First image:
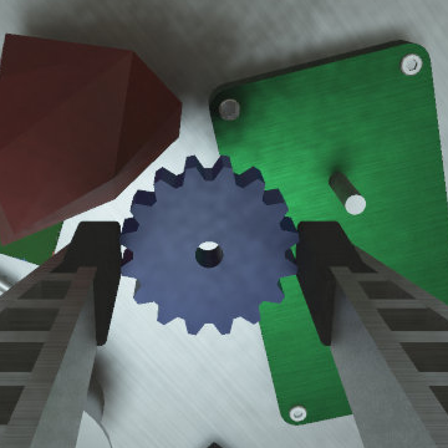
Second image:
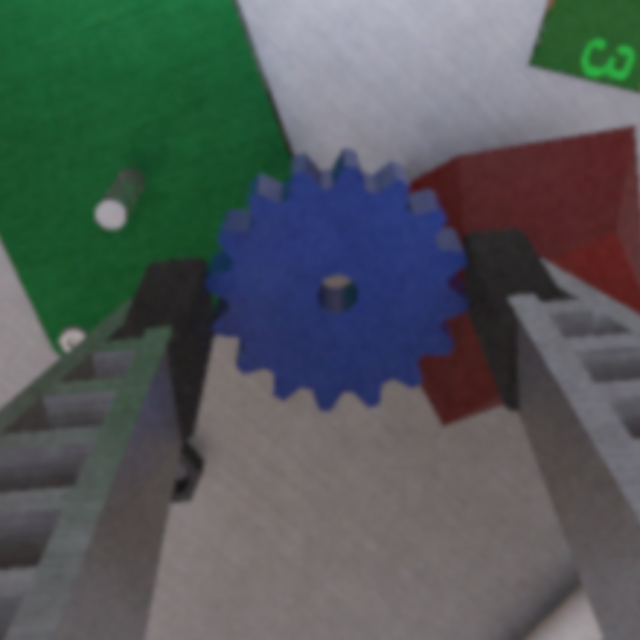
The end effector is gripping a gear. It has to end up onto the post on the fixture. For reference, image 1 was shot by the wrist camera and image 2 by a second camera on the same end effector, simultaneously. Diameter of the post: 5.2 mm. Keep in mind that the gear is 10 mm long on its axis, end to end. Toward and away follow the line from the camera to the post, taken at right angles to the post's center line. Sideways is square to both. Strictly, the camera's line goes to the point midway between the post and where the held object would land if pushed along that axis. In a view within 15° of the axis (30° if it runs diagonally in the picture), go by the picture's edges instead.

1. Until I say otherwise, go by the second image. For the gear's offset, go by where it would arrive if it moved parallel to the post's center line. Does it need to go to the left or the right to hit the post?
left
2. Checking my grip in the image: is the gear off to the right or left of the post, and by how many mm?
Right, 36.4 mm
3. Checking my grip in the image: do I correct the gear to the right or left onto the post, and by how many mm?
Left, 36.4 mm
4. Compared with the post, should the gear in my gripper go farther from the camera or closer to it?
It should go farther from the camera.
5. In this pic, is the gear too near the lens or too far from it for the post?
Too near
